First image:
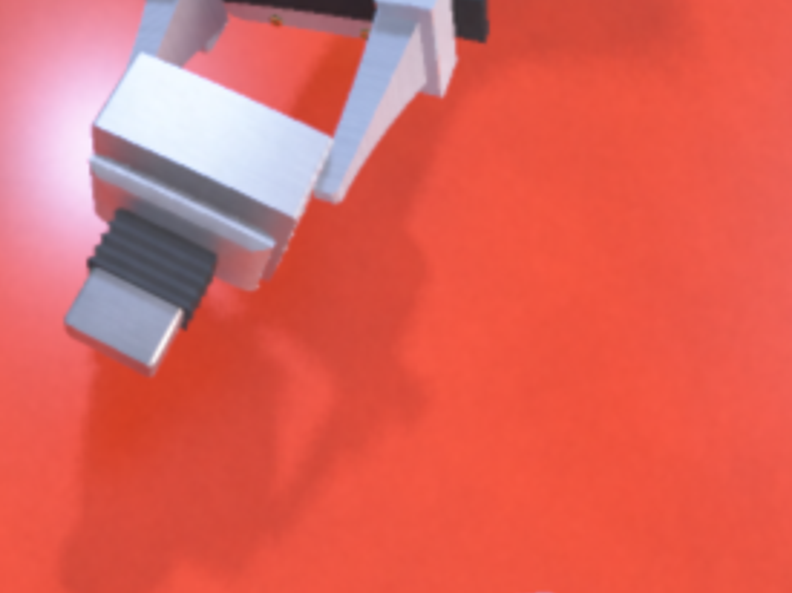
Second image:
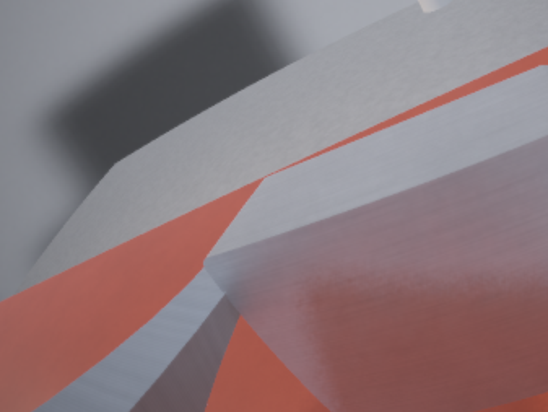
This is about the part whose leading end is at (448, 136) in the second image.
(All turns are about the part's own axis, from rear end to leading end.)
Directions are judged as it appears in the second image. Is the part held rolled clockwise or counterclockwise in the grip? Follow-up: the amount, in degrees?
23° counterclockwise
